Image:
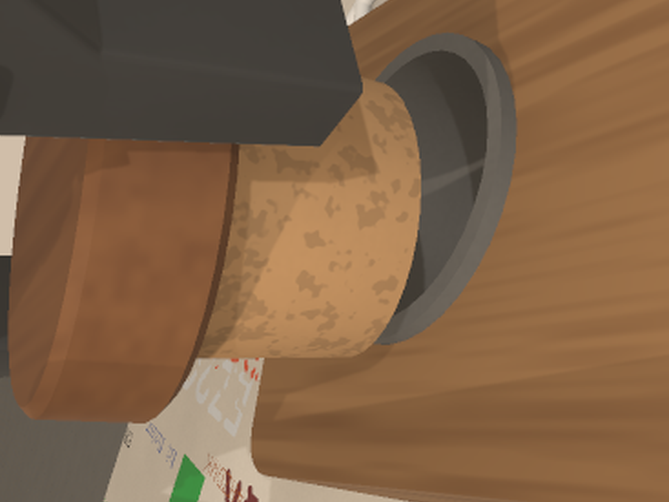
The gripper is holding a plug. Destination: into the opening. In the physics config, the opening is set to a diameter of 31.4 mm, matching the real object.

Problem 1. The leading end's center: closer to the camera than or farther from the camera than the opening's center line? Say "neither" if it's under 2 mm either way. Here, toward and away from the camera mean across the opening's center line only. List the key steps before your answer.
Leading end at (352, 218), opening at (397, 184)
Gap along the axis ≈ 6.9 mm
Pushed straight in, it lands at (406, 235)
Its miss has a component of 25.6 px closer to the camera
Scale that way ≈ 4.65 px/mm
Offset = 25.6 / 4.65 = 5.5 mm
Answer: Closer

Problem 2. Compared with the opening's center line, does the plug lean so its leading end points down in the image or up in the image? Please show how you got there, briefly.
Leading end at (352, 218)
30 mm back along its center line: (59, 180)
If it were straight, that would be at (74, 128)
The difference has a component of 55.4 px down in the image
At about 10.95 px/mm, that's 55.4 / 10.95 = 5.1 mm
Its rear end leans asin(5.1 / 30) = 10° that way, so its leading end points up in the image
Answer: Up

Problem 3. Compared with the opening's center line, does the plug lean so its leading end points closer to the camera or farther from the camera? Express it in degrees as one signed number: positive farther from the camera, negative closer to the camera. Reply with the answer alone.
-2
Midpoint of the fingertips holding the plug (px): (218, 209)
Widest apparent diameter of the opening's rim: 281 px
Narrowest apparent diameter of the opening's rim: 141 px
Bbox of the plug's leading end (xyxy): [299, 81, 420, 357]
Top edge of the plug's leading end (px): (376, 81)
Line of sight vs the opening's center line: 60°
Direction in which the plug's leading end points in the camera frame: [0.91, 0.12, 0.40]
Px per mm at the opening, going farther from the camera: 4.5
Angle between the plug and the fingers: 8°
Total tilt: 10°
